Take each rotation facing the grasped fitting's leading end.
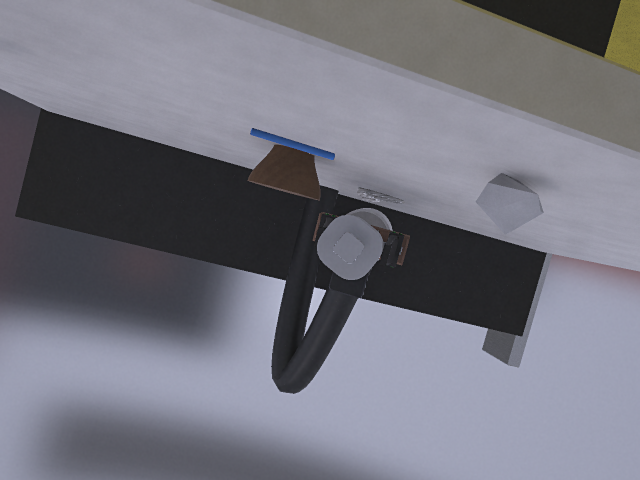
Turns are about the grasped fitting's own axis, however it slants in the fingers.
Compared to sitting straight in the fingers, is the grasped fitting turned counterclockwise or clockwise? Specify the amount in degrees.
24 deg clockwise
